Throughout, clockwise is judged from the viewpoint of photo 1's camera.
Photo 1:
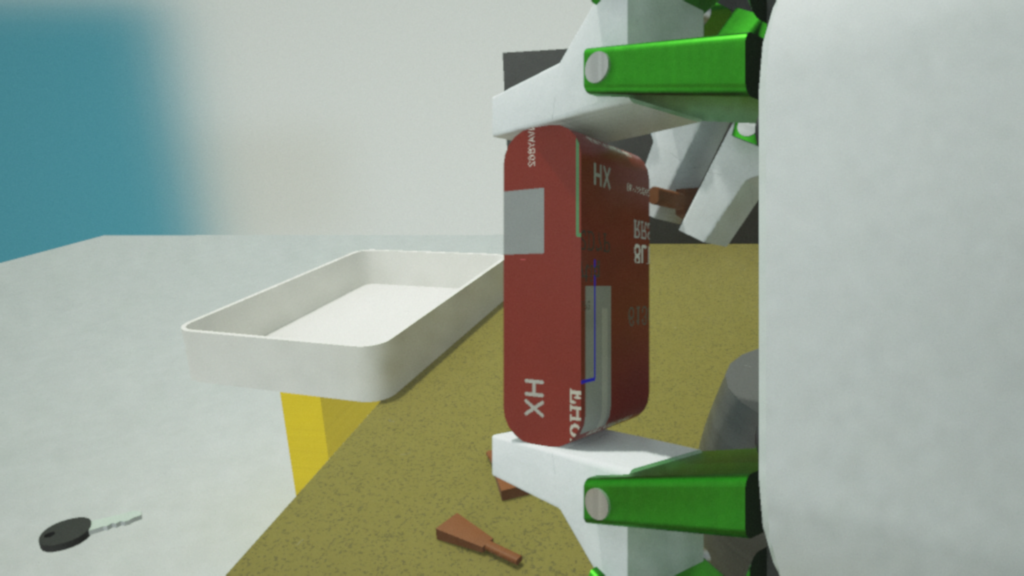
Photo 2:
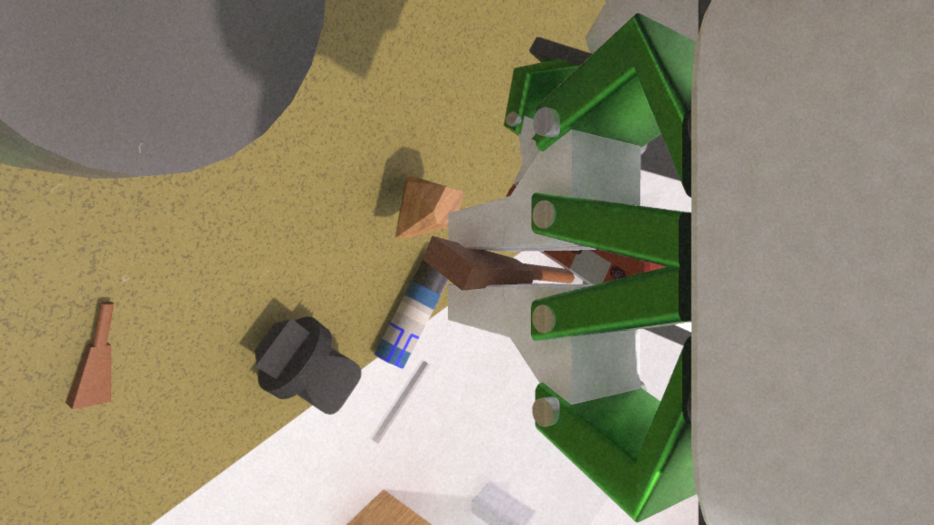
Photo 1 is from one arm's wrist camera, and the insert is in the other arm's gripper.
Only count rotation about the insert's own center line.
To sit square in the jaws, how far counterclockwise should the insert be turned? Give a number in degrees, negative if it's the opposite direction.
-27

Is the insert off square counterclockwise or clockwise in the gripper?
Counterclockwise

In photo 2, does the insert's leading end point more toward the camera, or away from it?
Away
